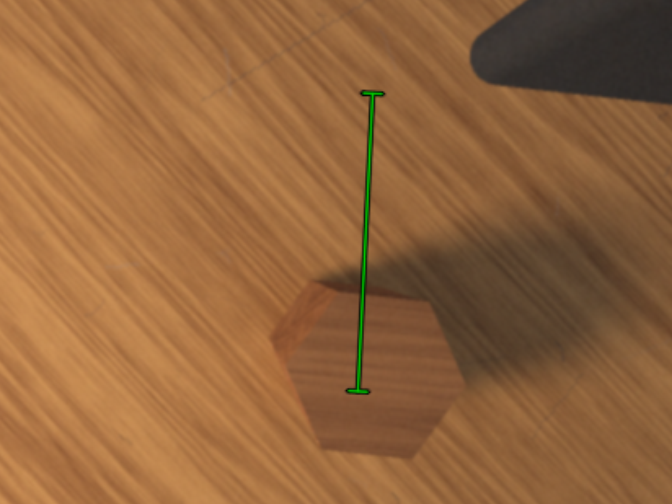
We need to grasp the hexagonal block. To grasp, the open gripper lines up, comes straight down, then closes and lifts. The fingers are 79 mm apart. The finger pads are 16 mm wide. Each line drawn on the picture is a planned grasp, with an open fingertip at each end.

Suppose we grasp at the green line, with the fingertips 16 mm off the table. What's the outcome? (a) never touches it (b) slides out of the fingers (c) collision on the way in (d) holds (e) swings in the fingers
c
